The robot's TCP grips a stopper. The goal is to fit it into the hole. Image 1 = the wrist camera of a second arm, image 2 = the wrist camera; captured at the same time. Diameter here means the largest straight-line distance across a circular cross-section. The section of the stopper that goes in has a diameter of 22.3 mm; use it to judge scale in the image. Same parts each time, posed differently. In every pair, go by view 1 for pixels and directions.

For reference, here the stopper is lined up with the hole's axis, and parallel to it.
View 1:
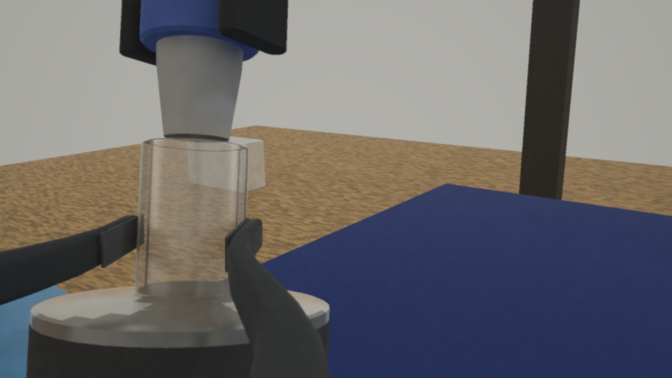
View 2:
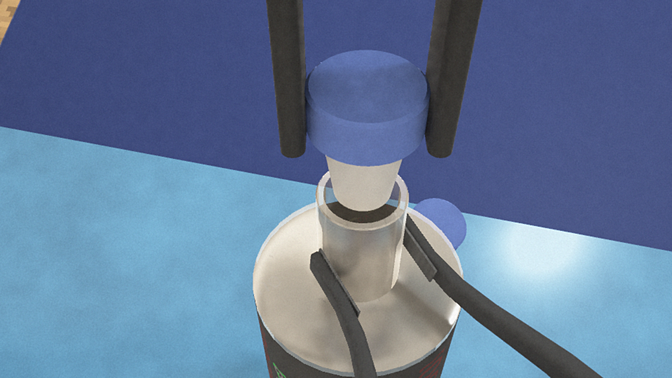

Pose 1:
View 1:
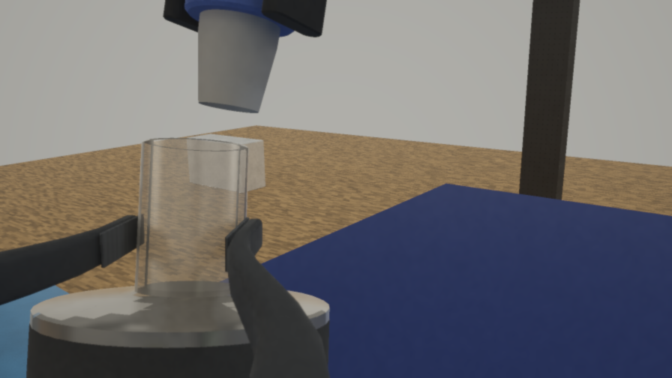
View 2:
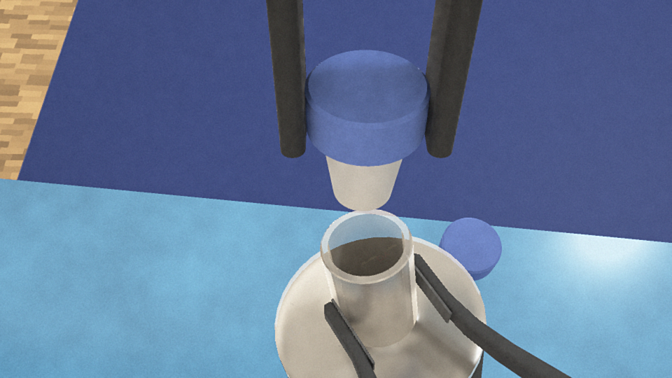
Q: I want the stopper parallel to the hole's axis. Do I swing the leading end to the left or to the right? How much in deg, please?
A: 5° right

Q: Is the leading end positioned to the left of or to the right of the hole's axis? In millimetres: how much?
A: 8.2 mm right

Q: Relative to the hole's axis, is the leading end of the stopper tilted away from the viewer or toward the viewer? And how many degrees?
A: 6° away
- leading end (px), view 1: (228, 107)
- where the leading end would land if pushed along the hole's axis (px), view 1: (227, 150)
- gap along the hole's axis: 12.1 mm

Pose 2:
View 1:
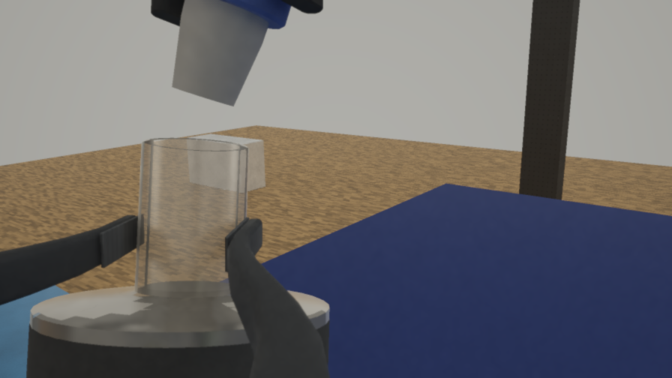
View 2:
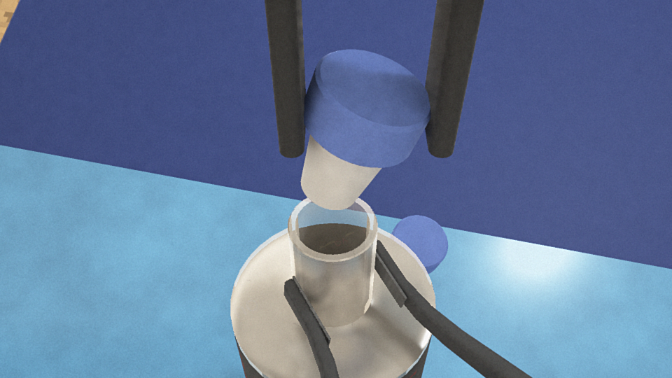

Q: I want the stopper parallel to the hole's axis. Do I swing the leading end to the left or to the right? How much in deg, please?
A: 13° right

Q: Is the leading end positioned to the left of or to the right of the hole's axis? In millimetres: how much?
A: 1.2 mm right

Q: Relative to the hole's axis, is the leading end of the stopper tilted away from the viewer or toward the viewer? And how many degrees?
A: 13° away
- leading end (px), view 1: (203, 96)
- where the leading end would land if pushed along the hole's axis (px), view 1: (201, 146)
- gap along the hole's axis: 13.7 mm

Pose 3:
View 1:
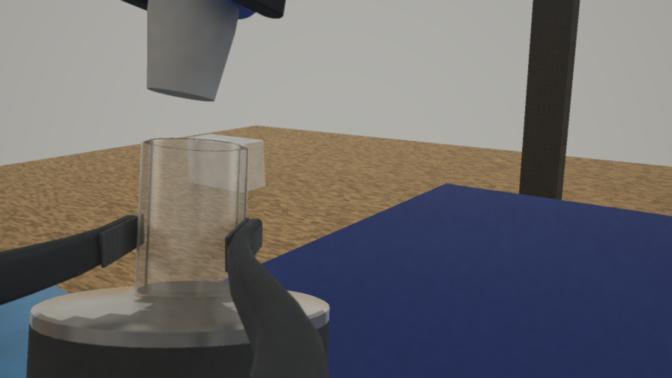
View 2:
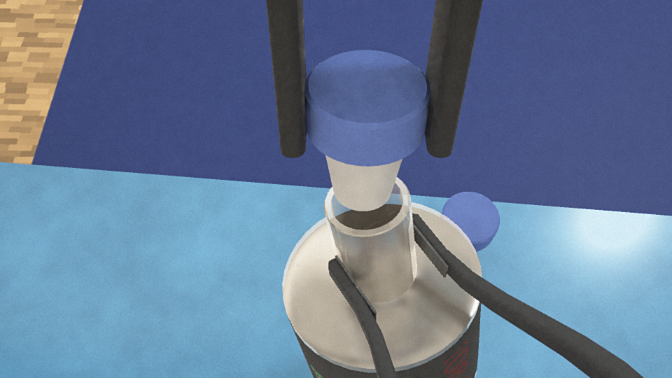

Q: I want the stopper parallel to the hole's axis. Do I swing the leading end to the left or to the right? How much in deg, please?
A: 6° right

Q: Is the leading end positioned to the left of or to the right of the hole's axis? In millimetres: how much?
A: 4.5 mm left

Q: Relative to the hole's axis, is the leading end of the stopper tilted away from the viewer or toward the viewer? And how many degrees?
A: 6° away
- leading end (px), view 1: (181, 95)
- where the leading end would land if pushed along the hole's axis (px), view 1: (179, 142)
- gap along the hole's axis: 12.3 mm
